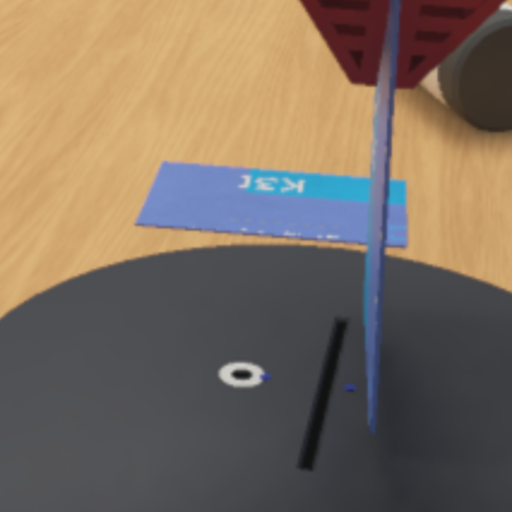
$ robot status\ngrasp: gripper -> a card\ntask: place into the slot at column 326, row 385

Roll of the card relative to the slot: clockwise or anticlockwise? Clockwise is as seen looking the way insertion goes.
anticlockwise

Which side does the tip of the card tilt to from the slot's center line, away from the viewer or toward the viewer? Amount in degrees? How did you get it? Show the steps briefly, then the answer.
Tip at [368, 362]
50 mm back along its center line: [382, 110]
If it were straight, that would be at [392, 115]
The difference has a component of 4.3 px away from the viewer
At about 1.89 px/mm, that's 4.3 / 1.89 = 2.3 mm
Its tail end leans asin(2.3 / 50) = 3° that way, so its tip points toward the viewer
Answer: toward, 3°

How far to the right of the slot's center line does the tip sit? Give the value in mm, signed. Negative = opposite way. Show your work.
Tip at [368, 362], slot at [326, 385]
Gap along the axis ≈ 2.5 mm
Pushed straight in, it lands at [367, 373]
Its miss has a component of 40.3 px to the right
Scale that way ≈ 5.28 px/mm
Offset = 40.3 / 5.28 = 7.6 mm
Answer: 7.6

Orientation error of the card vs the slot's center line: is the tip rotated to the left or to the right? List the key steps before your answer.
Tip at [368, 362]
50 mm back along its center line: [382, 110]
If it were straight, that would be at [392, 115]
The difference has a component of 10.0 px to the left
At about 5.71 px/mm, that's 10.0 / 5.71 = 1.8 mm
Its tail end leans asin(1.8 / 50) = 2° that way, so its tip points to the right
Answer: right

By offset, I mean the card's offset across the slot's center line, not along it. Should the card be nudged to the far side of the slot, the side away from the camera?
No

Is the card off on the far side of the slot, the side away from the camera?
Yes
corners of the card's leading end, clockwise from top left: [363, 305], [368, 305], [374, 430], [369, 430]
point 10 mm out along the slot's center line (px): [329, 339]
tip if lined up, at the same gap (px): [327, 374]
